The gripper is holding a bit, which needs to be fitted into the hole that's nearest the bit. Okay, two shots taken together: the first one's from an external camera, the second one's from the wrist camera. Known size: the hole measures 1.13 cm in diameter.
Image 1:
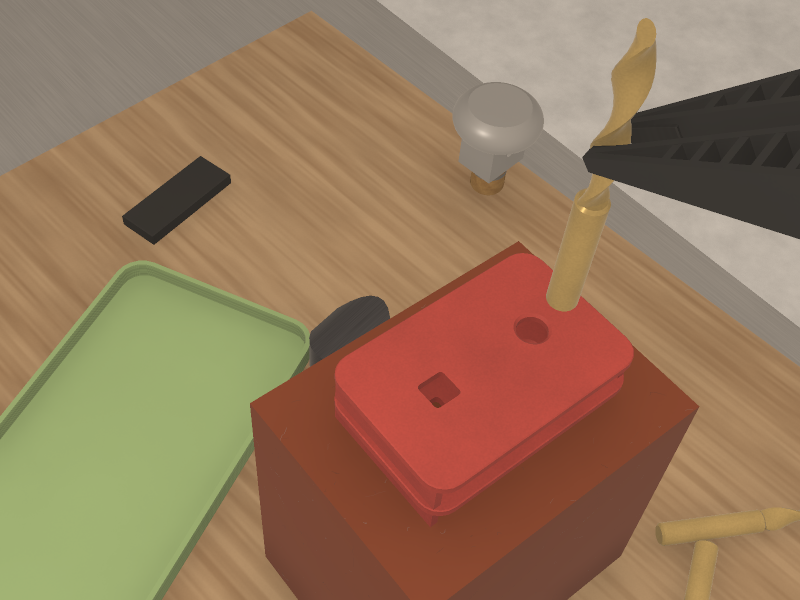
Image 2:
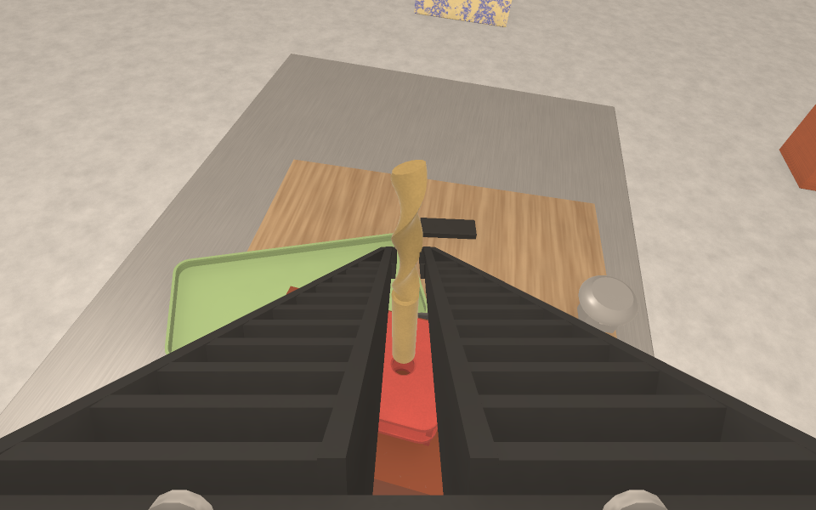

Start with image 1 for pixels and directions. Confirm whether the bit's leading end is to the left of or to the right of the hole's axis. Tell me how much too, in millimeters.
Right, 7 mm
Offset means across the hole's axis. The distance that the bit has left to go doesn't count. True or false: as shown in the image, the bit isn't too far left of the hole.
True
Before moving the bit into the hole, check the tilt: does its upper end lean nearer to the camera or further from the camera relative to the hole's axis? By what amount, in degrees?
Nearer, 3 degrees
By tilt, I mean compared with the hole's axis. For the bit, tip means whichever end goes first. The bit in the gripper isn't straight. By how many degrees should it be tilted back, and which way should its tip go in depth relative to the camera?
3°, tip toward the camera
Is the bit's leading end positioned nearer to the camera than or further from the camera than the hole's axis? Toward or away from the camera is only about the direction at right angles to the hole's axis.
Nearer
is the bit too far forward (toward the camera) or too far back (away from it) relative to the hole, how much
too far forward, 4 mm
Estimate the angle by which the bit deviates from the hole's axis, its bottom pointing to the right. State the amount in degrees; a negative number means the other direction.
-1
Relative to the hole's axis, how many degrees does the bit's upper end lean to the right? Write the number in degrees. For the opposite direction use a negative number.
1
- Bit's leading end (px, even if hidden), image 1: (561, 299)
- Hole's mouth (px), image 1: (532, 328)
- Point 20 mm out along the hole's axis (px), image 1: (542, 292)
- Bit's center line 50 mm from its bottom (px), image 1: (593, 199)
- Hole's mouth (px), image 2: (403, 363)
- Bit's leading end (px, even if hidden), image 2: (403, 354)
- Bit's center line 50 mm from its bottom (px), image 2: (405, 292)
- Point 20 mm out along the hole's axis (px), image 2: (405, 343)
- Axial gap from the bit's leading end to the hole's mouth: 24 mm
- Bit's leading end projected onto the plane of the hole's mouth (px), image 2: (400, 377)
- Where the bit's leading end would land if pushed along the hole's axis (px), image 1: (549, 342)
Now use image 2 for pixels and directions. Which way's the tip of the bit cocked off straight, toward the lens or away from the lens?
Away
